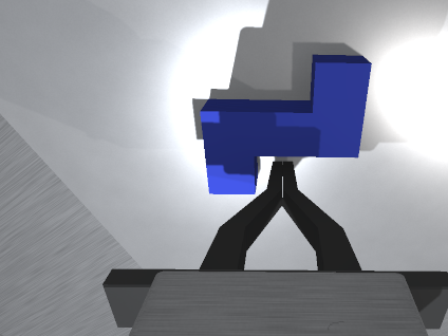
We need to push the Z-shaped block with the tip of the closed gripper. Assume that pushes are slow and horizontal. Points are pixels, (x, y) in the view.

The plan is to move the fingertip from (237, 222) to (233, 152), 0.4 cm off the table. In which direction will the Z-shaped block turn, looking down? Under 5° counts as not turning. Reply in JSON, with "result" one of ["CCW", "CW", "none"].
{"result": "CW"}
